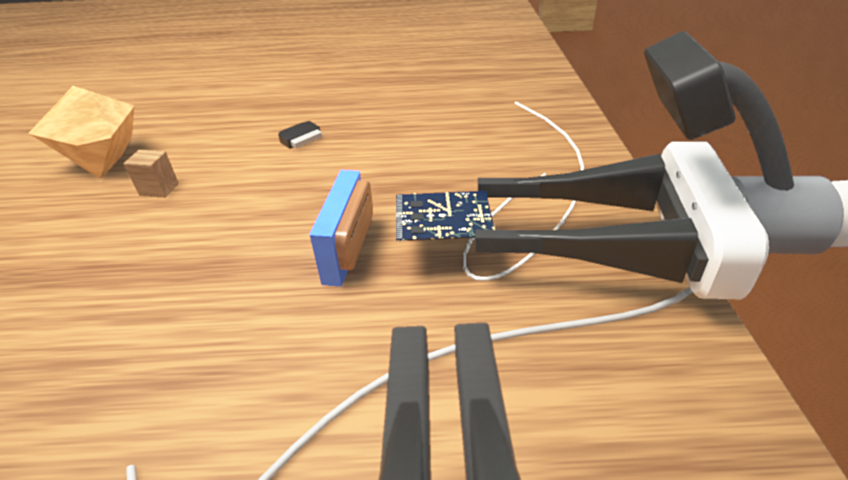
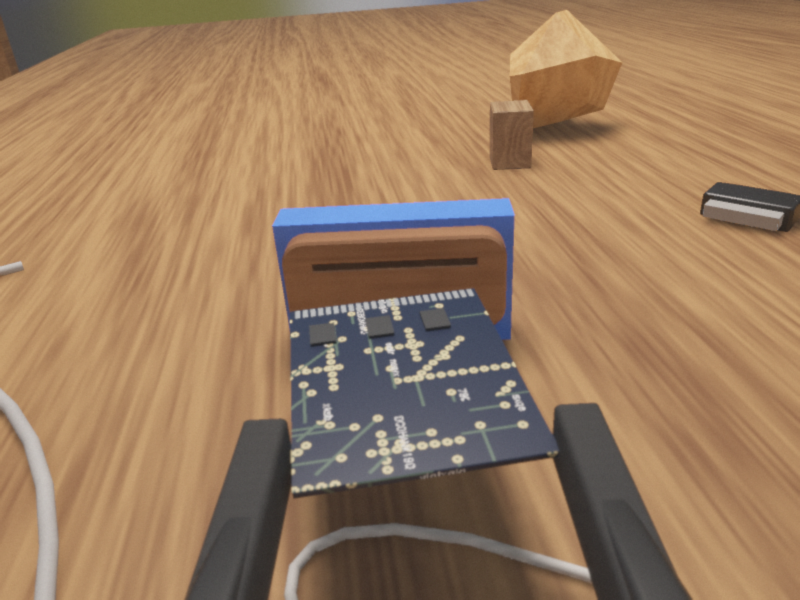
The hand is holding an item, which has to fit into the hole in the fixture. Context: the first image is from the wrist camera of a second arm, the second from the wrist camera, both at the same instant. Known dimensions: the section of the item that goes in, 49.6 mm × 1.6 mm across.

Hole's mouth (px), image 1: (360, 214)
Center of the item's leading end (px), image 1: (396, 216)
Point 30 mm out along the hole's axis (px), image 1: (403, 217)
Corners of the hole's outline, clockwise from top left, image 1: (368, 192), (368, 194), (351, 239), (350, 237)
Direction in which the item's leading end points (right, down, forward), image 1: [-1.00, 0.04, -0.01]
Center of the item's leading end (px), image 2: (383, 302)
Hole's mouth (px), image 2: (394, 265)
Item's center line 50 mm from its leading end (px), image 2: (416, 424)
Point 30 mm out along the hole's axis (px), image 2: (390, 315)
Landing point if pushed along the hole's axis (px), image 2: (387, 260)
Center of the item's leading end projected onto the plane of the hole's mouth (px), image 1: (359, 214)

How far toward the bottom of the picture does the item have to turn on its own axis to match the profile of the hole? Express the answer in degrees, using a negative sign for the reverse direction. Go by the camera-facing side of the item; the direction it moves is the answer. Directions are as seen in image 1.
0

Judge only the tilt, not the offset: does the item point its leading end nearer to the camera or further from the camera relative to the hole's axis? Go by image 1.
Nearer

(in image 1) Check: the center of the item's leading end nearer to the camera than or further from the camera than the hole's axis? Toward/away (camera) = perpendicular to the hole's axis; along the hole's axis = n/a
Nearer

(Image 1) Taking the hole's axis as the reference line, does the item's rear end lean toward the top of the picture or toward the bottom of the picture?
Up

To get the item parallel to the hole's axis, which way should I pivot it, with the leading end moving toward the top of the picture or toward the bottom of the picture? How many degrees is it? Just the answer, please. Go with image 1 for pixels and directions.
Up, 6 deg

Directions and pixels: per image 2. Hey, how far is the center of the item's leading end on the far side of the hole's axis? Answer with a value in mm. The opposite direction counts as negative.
-1.5

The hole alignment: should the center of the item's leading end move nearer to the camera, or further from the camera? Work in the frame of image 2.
Further

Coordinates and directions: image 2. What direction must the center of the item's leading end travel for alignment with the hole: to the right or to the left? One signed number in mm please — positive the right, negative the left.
2.1
